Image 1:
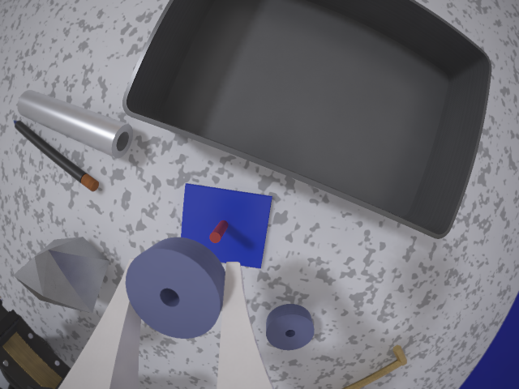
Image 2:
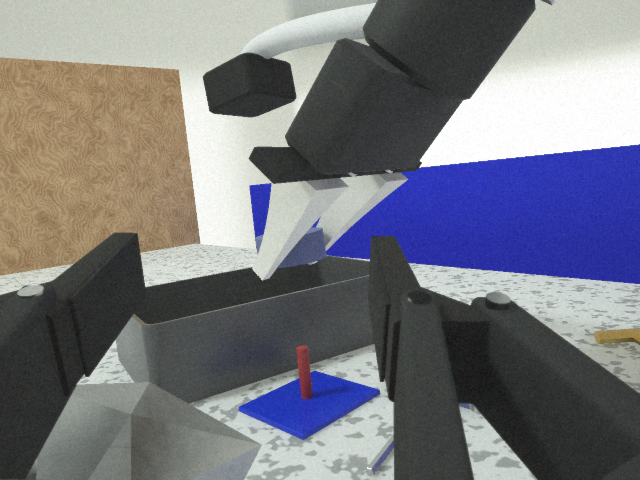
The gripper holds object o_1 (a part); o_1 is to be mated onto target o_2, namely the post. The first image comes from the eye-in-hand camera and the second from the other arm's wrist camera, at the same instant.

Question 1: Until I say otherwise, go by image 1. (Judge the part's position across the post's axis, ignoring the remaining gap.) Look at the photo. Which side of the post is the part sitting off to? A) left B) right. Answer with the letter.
A
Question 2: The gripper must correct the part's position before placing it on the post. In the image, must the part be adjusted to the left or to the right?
To the right
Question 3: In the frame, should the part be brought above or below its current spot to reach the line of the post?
Above
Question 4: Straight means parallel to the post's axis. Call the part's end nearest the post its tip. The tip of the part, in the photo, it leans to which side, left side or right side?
right
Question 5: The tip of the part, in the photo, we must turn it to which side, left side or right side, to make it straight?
left
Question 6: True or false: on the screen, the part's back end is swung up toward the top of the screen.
True
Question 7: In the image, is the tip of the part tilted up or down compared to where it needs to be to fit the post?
down
